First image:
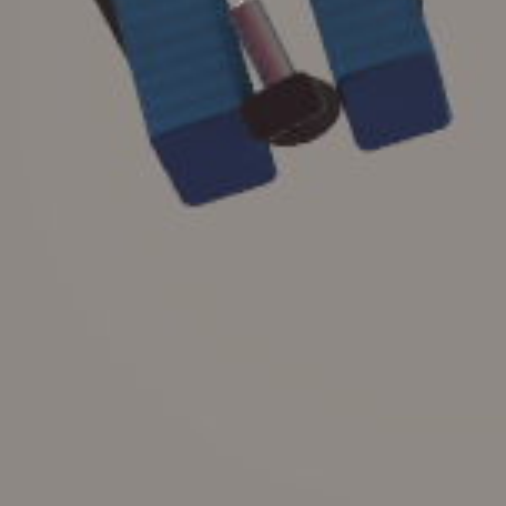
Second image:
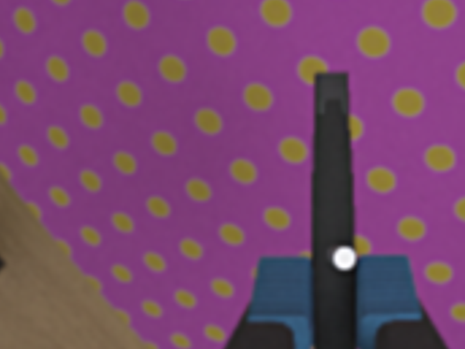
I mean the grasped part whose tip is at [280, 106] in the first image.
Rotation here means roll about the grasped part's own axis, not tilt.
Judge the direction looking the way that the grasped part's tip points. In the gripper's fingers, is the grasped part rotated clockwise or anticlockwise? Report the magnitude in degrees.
clockwise, 10 deg

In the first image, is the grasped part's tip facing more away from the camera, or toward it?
toward

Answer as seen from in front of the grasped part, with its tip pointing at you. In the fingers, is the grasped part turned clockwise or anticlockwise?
anticlockwise
